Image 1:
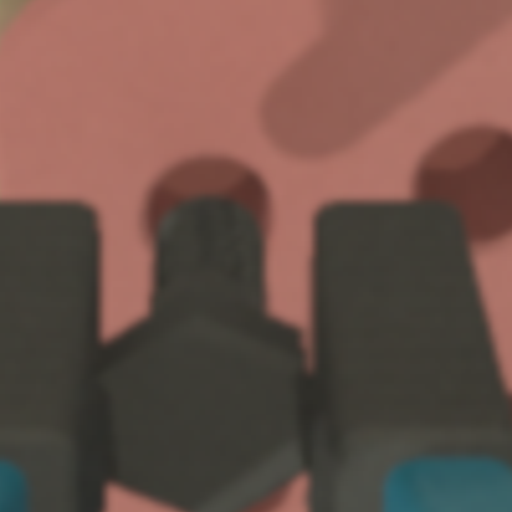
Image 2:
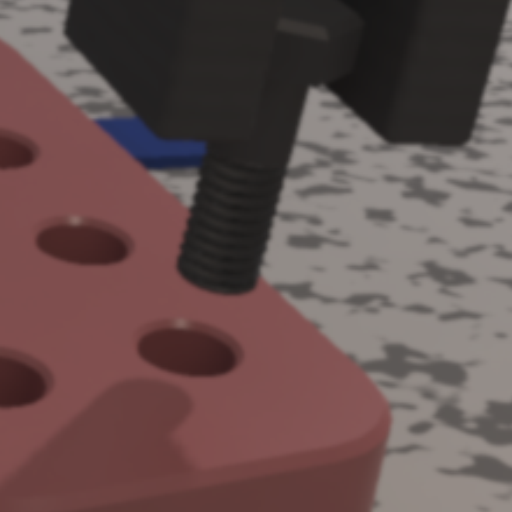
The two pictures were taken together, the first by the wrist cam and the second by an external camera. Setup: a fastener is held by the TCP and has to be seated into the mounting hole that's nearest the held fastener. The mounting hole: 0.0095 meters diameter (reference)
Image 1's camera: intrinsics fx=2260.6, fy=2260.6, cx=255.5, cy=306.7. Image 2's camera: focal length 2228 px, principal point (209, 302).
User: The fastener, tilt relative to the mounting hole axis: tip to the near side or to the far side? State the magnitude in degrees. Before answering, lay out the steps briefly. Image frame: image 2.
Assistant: Tip at (216, 276)
20 mm back along its center line: (267, 76)
If it were straight, that would be at (252, 76)
The difference has a component of 2.7 px to the far side
At about 4.3 px/mm, that's 2.7 / 4.3 = 0.6 mm
Its rear end leans asin(0.6 / 20) = 2° that way, so its tip points to the near side
Answer: 2° to the near side
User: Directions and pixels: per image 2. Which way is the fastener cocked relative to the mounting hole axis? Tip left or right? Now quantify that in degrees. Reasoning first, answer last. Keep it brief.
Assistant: Tip at (216, 276)
20 mm back along its center line: (267, 76)
If it were straight, that would be at (252, 76)
The difference has a component of 15.0 px right
At about 11.42 px/mm, that's 15.0 / 11.42 = 1.3 mm
Its rear end leans asin(1.3 / 20) = 4° that way, so its tip points left
Answer: 4° left
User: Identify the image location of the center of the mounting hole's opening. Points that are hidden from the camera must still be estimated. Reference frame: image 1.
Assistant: (211, 218)
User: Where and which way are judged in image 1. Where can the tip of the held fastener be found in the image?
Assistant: (209, 244)
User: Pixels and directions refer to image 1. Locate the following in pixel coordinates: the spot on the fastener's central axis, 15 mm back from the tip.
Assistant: (207, 338)
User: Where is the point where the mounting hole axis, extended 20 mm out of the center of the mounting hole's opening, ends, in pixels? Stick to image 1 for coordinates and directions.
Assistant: (231, 338)
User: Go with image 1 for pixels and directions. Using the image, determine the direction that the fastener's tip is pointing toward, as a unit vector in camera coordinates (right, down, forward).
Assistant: [-0.01, -0.43, 0.90]
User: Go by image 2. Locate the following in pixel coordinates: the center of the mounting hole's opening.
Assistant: (187, 347)
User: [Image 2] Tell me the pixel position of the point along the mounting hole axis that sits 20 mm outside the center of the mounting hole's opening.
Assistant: (221, 155)
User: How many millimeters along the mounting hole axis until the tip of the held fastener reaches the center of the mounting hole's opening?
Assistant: 8.5 mm
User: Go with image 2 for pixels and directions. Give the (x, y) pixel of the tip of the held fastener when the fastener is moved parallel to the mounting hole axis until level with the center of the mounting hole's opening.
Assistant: (202, 355)
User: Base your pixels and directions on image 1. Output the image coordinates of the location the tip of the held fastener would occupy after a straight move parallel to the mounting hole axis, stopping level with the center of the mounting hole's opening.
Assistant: (201, 197)
